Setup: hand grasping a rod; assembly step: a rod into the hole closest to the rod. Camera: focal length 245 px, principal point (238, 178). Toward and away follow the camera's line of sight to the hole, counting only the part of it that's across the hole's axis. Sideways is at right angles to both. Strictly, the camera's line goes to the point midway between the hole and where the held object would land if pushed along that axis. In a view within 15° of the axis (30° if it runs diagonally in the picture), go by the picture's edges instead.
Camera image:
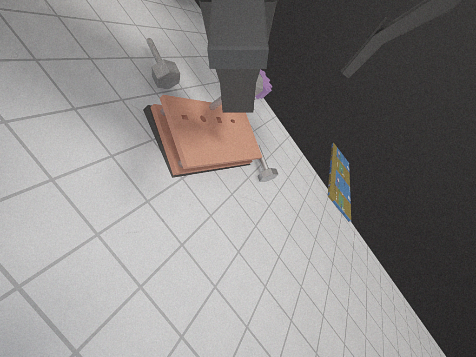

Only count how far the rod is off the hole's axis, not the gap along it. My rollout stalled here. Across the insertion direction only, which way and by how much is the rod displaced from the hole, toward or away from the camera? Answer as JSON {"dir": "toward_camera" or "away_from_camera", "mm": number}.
{"dir": "away_from_camera", "mm": 2}
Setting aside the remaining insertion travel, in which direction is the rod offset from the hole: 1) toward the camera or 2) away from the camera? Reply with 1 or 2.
2
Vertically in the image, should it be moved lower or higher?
Lower
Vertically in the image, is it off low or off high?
High
